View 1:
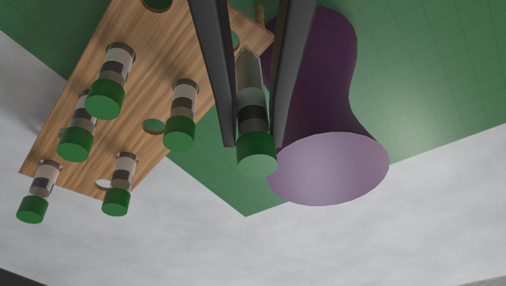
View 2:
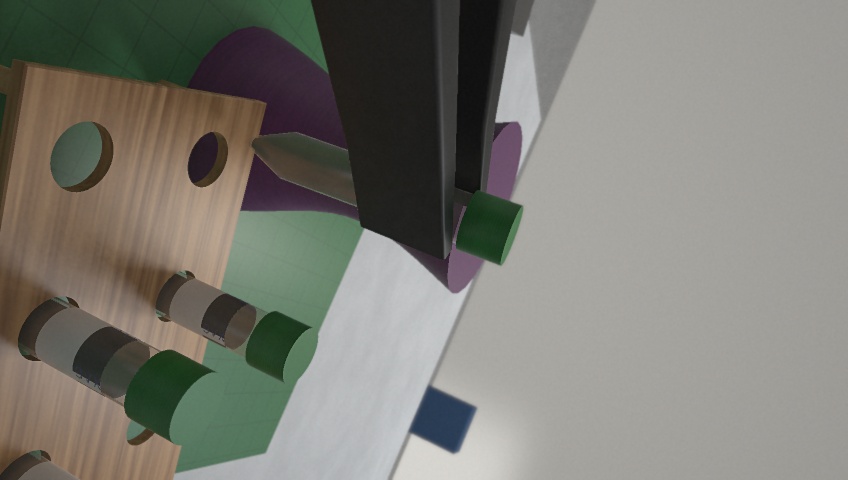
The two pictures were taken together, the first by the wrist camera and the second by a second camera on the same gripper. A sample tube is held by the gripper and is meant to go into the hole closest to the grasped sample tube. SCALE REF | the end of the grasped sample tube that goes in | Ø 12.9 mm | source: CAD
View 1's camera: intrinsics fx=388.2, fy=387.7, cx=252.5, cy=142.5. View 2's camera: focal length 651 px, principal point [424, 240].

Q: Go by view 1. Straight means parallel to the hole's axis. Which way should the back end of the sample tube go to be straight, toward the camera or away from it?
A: Toward the camera, by 2°.
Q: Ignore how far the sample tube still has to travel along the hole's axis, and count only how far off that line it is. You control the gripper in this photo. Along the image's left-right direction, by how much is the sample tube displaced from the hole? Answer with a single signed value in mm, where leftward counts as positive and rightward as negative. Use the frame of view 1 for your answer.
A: -10.2 mm
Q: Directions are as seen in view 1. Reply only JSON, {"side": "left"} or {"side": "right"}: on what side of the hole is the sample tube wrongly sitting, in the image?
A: {"side": "right"}
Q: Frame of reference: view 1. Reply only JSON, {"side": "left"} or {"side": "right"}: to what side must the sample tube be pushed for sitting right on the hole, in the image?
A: {"side": "left"}
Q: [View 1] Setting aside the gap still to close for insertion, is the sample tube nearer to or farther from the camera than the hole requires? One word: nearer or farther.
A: nearer
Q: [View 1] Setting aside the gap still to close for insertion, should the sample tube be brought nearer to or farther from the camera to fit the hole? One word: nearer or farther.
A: farther
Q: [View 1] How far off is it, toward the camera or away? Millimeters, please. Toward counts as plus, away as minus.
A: +1.6 mm
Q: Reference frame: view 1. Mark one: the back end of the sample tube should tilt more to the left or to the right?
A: left
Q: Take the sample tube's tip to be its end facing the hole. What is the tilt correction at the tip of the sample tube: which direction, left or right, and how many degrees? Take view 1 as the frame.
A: Right, 3°
